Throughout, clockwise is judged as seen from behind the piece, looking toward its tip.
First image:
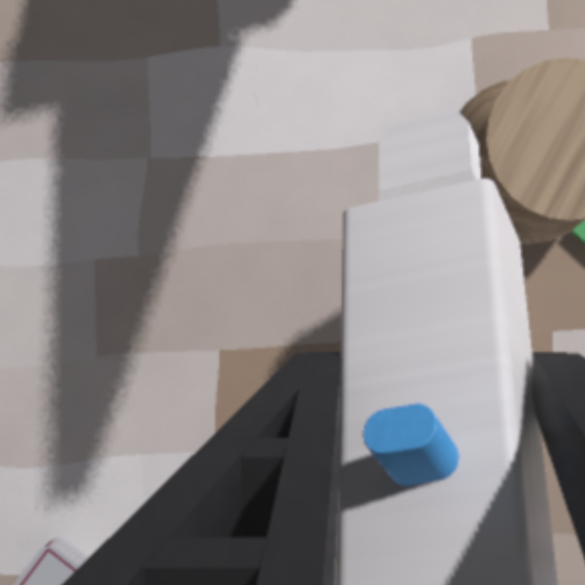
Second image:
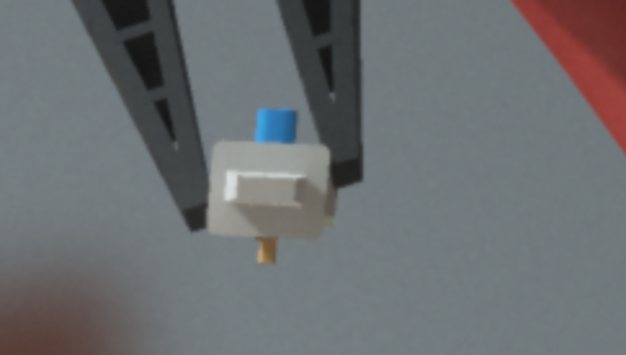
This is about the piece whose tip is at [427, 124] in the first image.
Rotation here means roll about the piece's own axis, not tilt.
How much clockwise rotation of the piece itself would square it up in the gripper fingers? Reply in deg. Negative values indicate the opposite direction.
19.9

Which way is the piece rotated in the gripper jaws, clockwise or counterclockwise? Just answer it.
Counterclockwise
